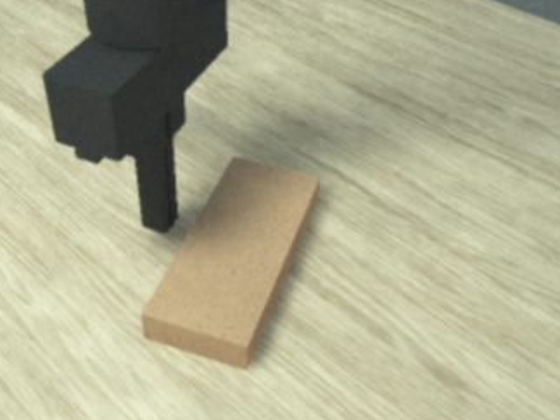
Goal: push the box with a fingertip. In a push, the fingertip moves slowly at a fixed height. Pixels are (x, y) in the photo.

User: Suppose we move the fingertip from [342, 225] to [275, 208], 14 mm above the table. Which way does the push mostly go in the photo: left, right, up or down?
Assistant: left

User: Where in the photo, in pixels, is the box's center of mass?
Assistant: [239, 251]

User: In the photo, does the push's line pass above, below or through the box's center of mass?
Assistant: Above it

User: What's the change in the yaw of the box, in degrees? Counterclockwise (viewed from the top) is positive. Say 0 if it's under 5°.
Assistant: 19
